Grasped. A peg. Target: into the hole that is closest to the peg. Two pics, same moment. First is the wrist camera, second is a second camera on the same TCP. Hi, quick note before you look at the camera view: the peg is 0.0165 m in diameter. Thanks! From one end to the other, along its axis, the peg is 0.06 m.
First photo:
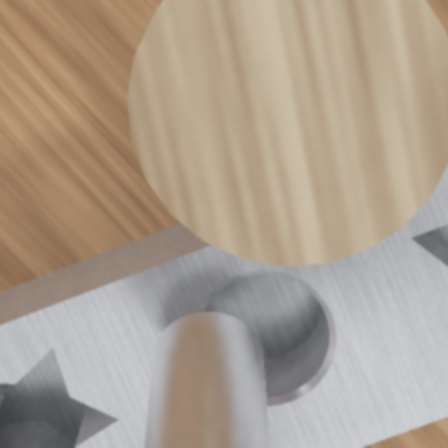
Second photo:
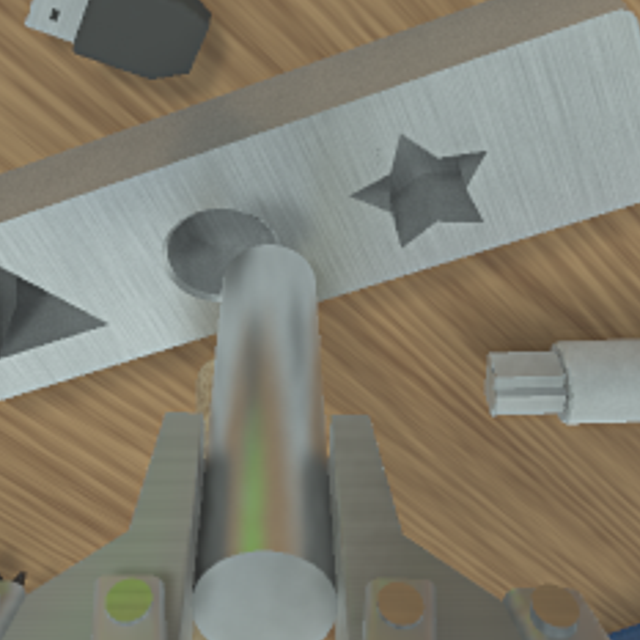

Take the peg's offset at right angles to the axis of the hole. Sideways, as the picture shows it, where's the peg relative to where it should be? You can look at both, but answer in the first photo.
Too far left
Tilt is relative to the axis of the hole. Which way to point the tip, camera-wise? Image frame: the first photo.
Away from the camera.
